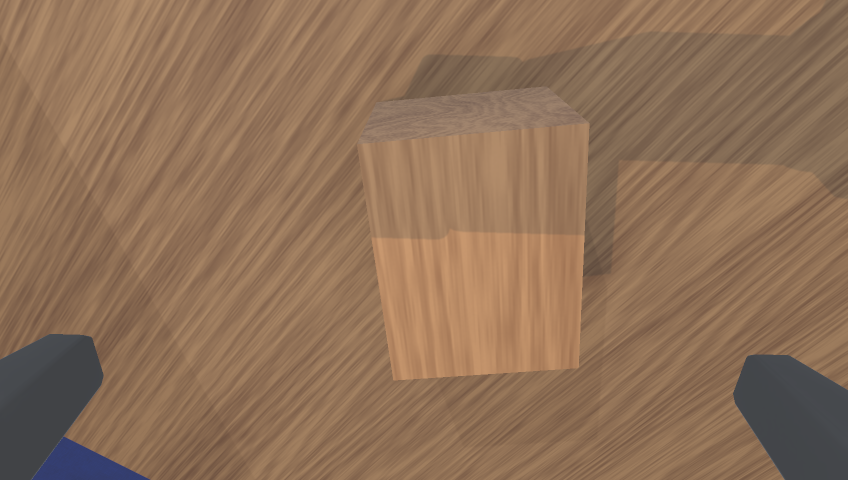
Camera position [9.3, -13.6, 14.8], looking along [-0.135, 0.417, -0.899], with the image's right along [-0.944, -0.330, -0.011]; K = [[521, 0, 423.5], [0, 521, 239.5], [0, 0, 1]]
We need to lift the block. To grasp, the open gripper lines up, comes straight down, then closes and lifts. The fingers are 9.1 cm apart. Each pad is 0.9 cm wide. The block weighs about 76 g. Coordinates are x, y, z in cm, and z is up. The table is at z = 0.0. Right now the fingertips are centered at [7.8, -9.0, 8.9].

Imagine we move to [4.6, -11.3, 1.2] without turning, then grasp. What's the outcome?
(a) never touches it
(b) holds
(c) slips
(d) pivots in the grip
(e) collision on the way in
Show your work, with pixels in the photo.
Open fingertips: [397, 137] and [740, 147]
Their height above the table: 1.2 cm
Way in: a finger hits the block at [387, 158].
Answer: e

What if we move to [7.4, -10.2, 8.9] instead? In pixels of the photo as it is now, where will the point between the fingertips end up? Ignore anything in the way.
[480, 305]

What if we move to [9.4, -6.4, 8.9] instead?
[273, 460]

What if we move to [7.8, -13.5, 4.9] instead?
[507, 24]

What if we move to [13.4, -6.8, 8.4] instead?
[30, 352]
